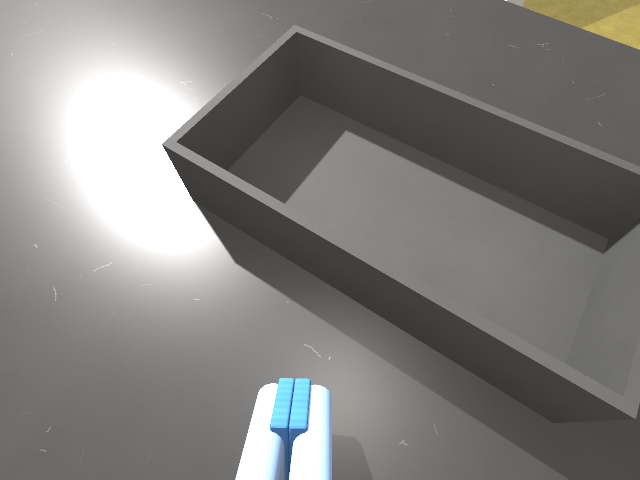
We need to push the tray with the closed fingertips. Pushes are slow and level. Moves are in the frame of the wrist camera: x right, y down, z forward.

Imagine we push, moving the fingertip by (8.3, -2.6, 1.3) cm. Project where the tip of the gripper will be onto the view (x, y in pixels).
(514, 325)

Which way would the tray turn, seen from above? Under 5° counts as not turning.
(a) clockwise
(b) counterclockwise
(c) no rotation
b

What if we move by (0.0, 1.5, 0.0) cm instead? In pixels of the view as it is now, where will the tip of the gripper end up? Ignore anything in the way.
(295, 451)
